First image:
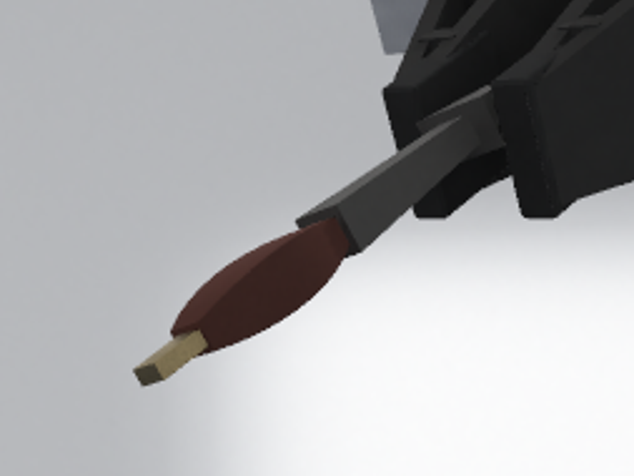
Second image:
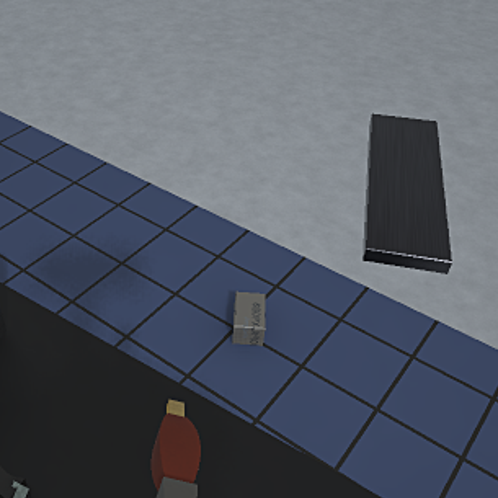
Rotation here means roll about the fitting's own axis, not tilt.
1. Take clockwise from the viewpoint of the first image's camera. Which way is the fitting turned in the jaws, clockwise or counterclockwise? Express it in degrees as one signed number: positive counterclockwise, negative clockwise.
16
